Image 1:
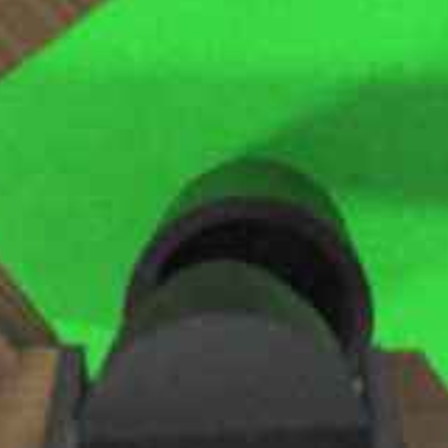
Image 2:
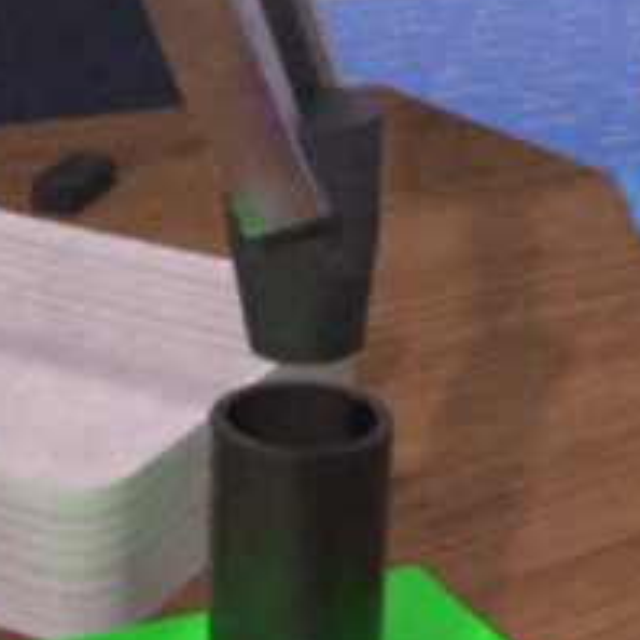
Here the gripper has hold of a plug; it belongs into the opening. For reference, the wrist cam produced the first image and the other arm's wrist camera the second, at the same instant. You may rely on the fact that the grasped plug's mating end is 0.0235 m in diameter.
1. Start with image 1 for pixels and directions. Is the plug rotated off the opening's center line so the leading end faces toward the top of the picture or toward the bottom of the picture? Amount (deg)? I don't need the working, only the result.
up, 3 deg
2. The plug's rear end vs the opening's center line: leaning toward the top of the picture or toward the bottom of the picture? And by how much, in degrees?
down, 3 deg
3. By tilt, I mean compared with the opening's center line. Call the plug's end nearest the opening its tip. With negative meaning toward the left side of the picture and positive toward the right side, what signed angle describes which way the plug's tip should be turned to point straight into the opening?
+2°
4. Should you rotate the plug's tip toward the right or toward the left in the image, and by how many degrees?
Toward the right, 2°
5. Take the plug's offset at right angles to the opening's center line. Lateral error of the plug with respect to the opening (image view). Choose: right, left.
Left
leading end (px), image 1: (223, 342)
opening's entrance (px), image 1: (247, 322)
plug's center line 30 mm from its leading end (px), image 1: (223, 430)
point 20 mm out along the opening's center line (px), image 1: (244, 359)
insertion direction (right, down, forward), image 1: [0.03, -0.25, 0.97]
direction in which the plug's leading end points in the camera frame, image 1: [0.00, -0.31, 0.95]
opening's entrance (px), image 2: (301, 415)
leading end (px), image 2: (306, 342)
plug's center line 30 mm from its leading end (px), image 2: (301, 158)
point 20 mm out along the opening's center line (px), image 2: (306, 296)
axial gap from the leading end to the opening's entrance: 11.4 mm
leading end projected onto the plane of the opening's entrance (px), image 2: (304, 409)
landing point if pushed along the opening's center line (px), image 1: (227, 322)
